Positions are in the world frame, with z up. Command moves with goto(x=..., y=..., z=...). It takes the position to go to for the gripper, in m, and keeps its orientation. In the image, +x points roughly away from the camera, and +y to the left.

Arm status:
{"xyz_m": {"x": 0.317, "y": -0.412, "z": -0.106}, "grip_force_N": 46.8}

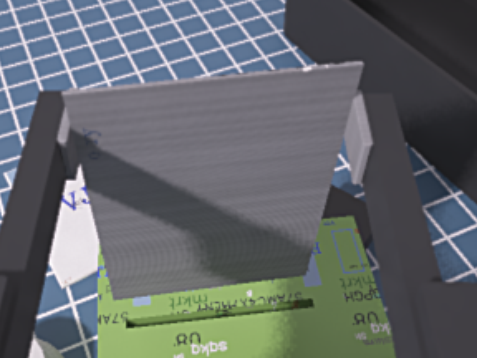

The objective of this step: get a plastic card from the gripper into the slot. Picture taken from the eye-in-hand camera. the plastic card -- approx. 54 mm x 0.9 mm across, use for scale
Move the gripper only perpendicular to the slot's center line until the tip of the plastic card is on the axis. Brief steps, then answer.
Now at {"x": 0.317, "y": -0.412, "z": -0.106}
Move by {"x": 0.000, "y": -0.003, "z": 0.000}
x: 0.317 + 0.000 = 0.317
y: -0.412 - 0.003 = -0.415
z: -0.106 + 0.000 = -0.106
Final answer: goto(x=0.317, y=-0.415, z=-0.106)
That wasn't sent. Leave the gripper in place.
goto(x=0.317, y=-0.412, z=-0.106)
